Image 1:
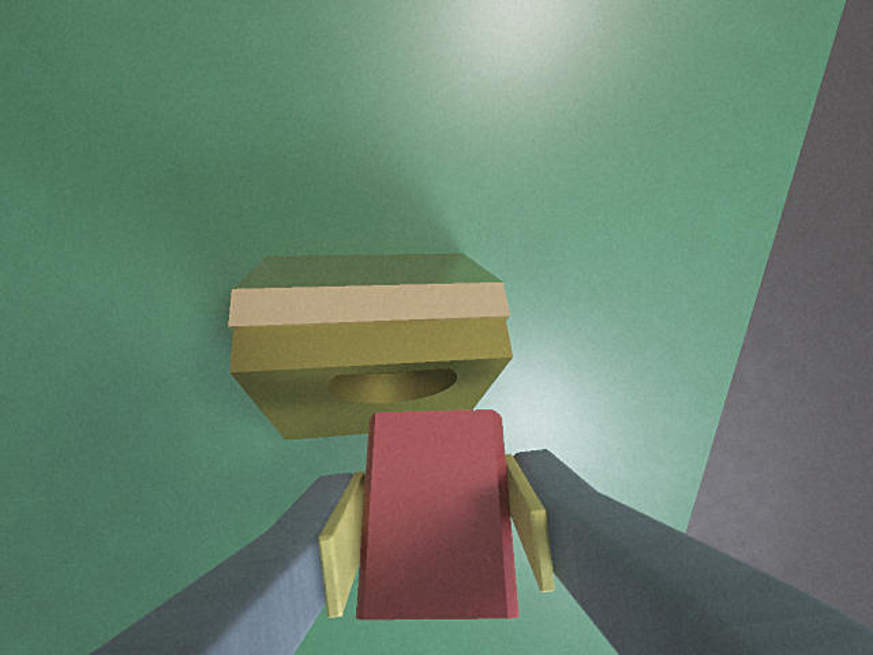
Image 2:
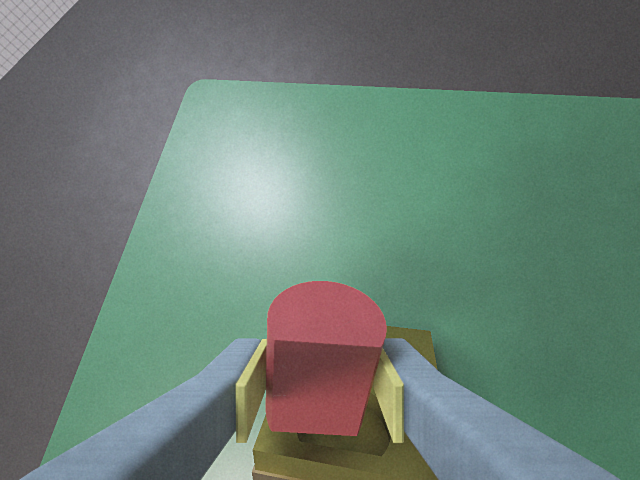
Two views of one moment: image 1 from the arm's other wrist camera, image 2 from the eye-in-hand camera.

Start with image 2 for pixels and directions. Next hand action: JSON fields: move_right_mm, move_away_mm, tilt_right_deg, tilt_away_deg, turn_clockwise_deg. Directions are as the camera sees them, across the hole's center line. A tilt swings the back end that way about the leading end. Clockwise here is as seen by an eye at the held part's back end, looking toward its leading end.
{"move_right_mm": 9.7, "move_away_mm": 3.6, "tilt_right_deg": -6, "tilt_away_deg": 5, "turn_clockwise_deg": 11}
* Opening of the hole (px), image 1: x=393, y=384
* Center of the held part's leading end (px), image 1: x=435, y=423
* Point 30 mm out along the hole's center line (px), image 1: x=402, y=510
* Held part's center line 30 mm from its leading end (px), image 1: x=437, y=566
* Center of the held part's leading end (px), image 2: x=314, y=405
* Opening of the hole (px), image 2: x=343, y=421
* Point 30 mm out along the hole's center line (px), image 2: x=346, y=356
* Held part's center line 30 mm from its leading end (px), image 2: x=323, y=340
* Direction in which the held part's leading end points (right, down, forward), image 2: [-0.09, 0.86, 0.50]
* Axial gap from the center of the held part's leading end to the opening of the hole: 12 mm
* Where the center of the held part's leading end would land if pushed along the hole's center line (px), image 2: x=315, y=430
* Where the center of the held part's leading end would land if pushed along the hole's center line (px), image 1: x=430, y=376
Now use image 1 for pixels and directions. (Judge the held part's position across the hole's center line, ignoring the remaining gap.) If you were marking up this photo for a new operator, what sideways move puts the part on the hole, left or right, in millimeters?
Left, 10 mm
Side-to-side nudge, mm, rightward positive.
-10 mm
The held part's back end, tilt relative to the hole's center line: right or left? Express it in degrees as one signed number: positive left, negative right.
+6
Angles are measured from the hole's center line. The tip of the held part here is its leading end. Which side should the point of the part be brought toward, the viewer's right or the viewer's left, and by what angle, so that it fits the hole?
The viewer's left, 6°
